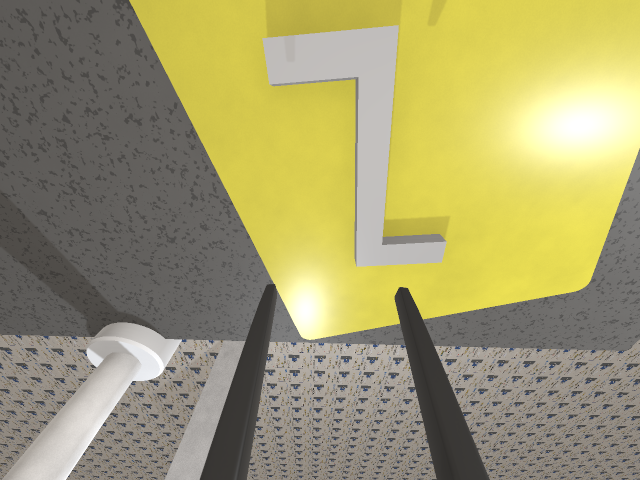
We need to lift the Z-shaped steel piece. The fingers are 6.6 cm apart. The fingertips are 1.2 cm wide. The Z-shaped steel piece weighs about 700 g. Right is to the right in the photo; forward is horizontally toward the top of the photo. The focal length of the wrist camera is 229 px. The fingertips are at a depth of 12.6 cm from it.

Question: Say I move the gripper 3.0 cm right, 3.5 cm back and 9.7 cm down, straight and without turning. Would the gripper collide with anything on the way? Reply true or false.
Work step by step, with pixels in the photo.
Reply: Path of the gripper's tip: [336, 290] to [360, 249]
Height above the table: 9.3 cm to -0.4 cm
After 8.6 cm, a finger hits the Z-shaped steel piece at [393, 259].
Answer: true

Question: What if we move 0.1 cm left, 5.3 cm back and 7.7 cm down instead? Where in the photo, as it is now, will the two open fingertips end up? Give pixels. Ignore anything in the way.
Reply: [294, 276] and [363, 278]

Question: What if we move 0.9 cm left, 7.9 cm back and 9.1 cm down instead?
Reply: [290, 286] and [352, 288]
